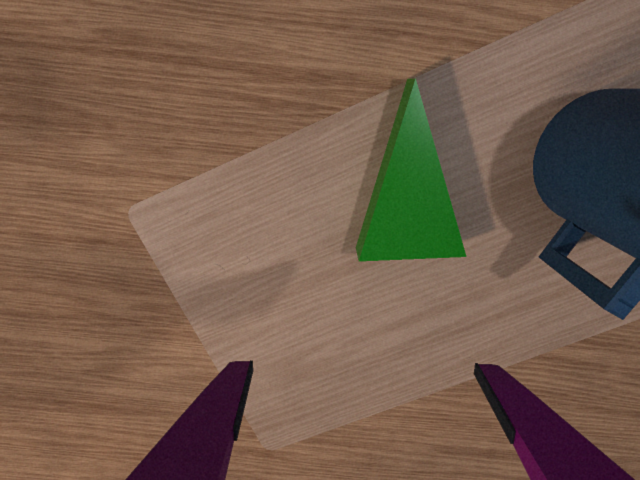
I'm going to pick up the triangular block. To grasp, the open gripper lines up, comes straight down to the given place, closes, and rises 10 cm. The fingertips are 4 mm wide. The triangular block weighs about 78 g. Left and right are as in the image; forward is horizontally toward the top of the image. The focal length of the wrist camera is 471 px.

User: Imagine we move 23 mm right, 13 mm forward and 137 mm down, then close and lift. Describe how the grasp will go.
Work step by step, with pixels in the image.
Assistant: Open fingertips: [323, 211] and [442, 213]
Their height above the table: 28 mm
Way in: clear.
Between the pads: nothing. They close 2 mm short of it.
Answer: The fingers miss it, and close on air.
